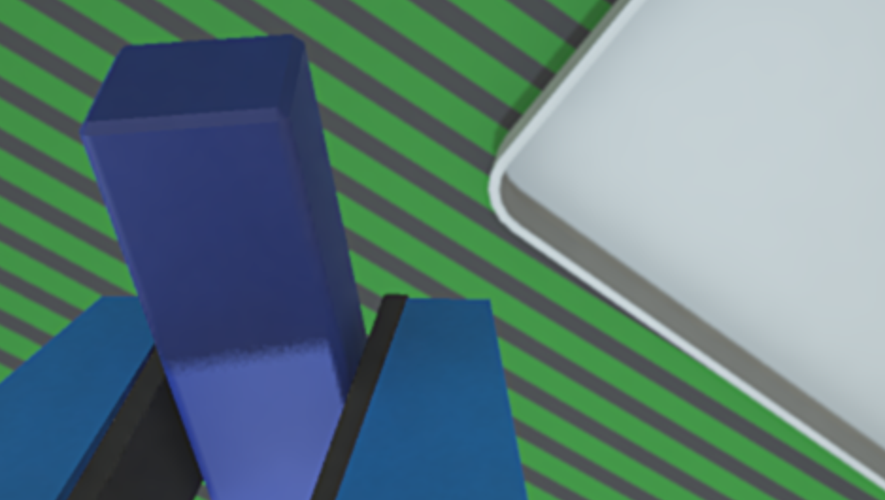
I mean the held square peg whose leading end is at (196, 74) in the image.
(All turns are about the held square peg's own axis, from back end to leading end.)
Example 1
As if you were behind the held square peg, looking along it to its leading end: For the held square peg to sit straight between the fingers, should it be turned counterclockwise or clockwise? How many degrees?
Counterclockwise, 10 degrees
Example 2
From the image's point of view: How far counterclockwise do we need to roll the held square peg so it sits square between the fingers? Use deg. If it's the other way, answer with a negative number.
-10
